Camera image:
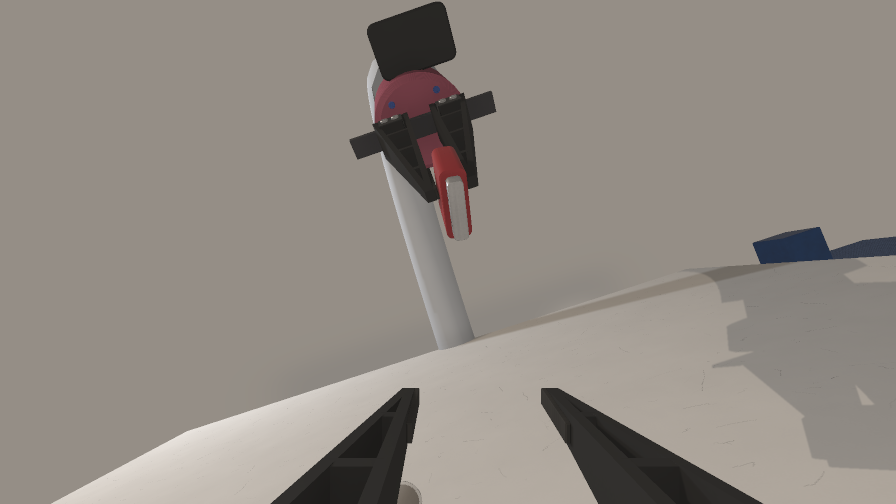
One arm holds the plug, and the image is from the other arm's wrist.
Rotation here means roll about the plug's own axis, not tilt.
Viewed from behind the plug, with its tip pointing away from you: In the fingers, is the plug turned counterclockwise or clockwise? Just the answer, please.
counterclockwise

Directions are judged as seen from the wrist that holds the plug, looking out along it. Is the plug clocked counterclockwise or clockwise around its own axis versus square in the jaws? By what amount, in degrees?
counterclockwise, 9.3 deg
